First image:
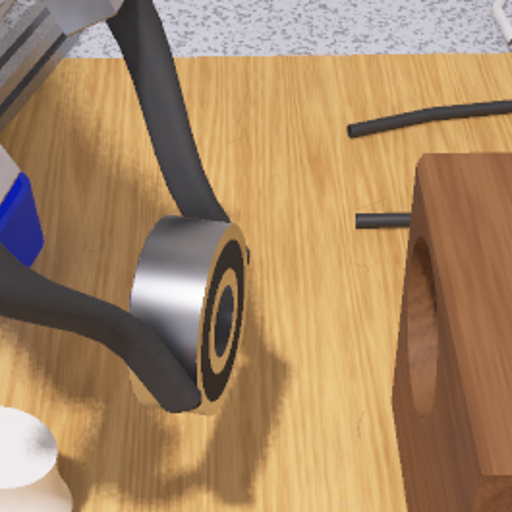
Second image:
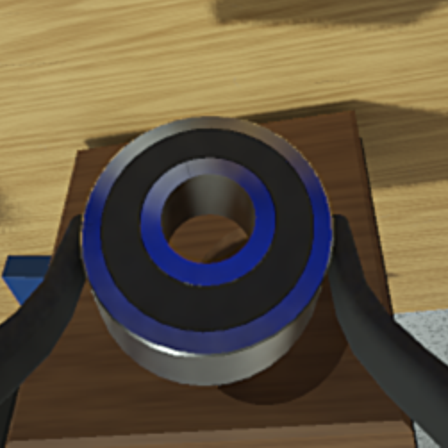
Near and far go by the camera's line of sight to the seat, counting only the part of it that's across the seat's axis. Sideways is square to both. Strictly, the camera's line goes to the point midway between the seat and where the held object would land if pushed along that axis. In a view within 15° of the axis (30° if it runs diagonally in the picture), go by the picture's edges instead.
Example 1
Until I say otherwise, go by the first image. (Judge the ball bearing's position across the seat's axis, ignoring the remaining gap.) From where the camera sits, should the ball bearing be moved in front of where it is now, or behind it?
behind

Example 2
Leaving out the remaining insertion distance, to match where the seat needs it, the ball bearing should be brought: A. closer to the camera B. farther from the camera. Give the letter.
B

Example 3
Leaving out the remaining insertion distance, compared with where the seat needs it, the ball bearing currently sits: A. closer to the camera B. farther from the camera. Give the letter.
A

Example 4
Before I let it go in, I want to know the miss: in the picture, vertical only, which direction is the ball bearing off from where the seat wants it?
Up

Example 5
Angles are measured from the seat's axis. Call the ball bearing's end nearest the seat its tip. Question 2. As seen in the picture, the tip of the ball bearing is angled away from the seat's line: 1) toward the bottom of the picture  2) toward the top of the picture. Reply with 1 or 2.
1

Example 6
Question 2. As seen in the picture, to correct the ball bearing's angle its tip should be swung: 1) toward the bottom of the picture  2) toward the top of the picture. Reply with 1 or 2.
2

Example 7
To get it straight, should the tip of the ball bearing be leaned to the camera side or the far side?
Lean it 12° to the far side.

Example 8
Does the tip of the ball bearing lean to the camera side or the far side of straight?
It leans to the camera side, by 12°.

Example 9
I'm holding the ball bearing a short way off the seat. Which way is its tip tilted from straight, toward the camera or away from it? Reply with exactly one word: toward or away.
toward
